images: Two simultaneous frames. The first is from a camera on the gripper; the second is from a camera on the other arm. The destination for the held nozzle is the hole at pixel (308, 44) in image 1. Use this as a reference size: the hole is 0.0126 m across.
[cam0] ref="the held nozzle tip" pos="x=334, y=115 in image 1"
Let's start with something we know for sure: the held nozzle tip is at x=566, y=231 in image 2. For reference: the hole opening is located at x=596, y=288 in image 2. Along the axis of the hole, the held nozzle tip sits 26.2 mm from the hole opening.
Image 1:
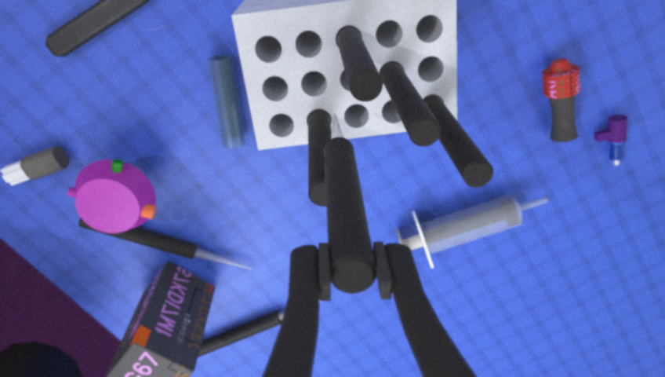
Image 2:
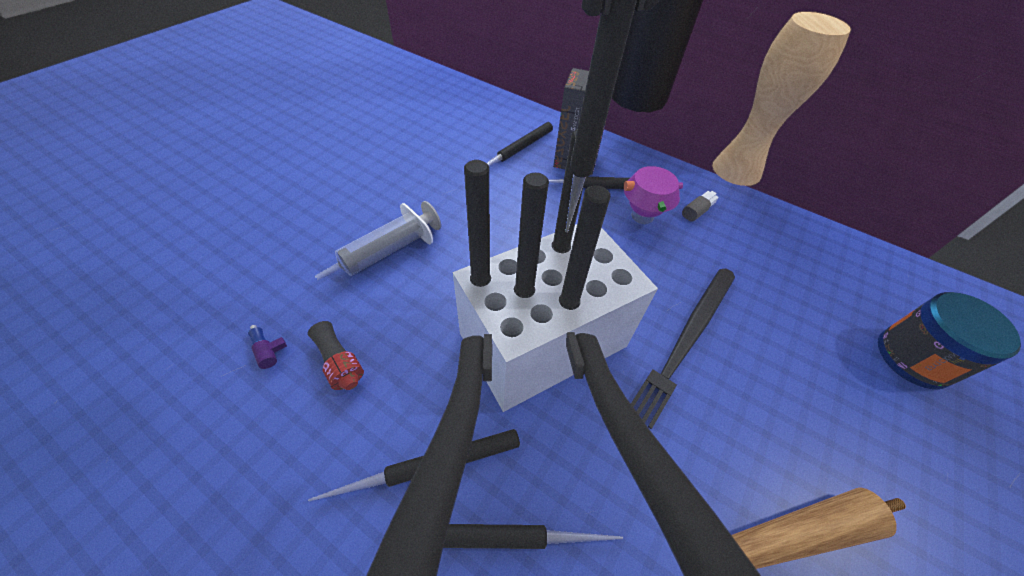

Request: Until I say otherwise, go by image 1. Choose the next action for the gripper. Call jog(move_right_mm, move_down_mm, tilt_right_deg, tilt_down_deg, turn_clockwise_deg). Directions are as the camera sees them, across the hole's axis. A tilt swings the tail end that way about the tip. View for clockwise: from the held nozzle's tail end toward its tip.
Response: jog(-10.9, -25.6, 1, 1, 0)
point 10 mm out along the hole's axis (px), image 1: x=308, y=48
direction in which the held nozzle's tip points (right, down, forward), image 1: [-0.04, -0.44, 0.90]
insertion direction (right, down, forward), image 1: [-0.05, -0.45, 0.89]
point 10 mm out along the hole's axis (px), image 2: x=600, y=277
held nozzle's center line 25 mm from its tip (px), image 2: x=574, y=197
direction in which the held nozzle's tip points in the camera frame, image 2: [-0.07, 0.59, 0.81]
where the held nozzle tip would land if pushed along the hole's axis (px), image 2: x=560, y=262
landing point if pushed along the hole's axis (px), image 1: x=332, y=97
